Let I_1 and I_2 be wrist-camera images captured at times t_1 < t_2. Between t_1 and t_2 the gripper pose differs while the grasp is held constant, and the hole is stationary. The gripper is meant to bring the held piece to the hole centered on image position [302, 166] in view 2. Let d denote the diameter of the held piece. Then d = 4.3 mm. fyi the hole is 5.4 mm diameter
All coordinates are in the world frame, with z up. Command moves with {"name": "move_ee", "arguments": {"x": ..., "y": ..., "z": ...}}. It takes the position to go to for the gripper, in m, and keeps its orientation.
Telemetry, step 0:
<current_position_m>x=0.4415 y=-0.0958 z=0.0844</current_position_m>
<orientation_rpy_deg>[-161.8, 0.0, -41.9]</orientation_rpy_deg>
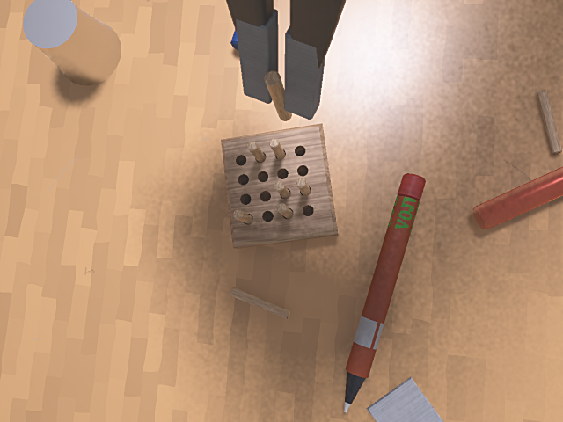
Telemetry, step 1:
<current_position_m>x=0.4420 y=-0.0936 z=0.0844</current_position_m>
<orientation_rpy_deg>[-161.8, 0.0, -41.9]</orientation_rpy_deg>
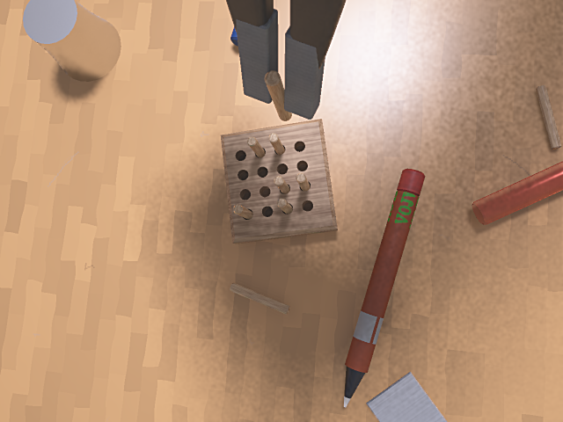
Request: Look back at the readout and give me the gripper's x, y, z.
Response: x=0.4420 y=-0.0936 z=0.0844
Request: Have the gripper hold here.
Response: {"name": "move_ee", "arguments": {"x": 0.4420, "y": -0.0936, "z": 0.0844}}
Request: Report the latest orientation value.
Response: [-161.8, 0.0, -41.9]
